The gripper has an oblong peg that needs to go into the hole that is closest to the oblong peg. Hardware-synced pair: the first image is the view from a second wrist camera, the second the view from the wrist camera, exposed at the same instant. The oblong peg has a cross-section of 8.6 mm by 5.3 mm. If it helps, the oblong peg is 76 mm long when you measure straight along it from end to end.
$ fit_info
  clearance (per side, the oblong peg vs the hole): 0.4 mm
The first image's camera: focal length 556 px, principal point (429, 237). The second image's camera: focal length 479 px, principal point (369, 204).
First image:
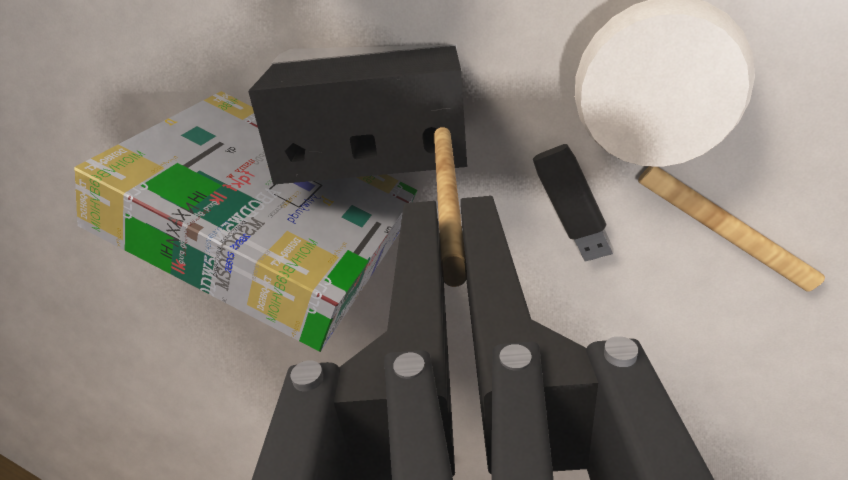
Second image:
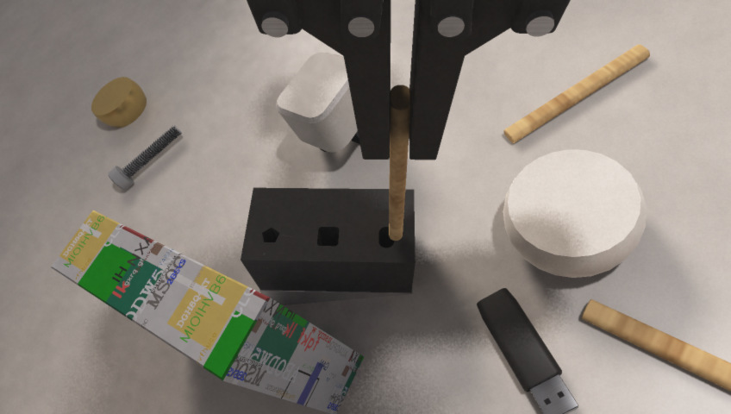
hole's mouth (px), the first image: (432, 140)
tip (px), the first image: (442, 139)
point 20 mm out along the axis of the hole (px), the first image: (433, 164)
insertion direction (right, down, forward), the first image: [-0.01, -0.52, 0.86]
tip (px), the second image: (395, 231)
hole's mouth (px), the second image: (386, 237)
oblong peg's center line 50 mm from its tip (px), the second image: (398, 156)
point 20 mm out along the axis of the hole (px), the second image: (386, 212)
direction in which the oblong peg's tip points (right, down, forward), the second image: [0.03, 0.50, 0.87]
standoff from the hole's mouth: 3 mm
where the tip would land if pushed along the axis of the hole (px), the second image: (395, 234)
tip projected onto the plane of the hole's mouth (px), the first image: (442, 136)

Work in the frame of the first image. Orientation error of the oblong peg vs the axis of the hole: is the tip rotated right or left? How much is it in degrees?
0°

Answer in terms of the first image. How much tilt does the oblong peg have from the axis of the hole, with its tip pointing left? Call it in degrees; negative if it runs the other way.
0

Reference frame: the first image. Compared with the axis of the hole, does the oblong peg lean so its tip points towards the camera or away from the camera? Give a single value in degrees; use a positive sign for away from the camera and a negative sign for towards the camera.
0

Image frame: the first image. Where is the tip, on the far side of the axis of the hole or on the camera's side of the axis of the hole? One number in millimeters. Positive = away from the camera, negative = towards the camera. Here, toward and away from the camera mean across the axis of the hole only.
-1

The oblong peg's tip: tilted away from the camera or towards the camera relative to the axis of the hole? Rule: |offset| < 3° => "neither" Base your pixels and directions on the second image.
neither

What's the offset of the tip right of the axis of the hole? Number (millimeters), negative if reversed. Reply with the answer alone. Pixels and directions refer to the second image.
4

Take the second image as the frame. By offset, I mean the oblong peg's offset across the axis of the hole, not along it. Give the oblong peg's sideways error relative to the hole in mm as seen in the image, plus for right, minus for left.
+4 mm
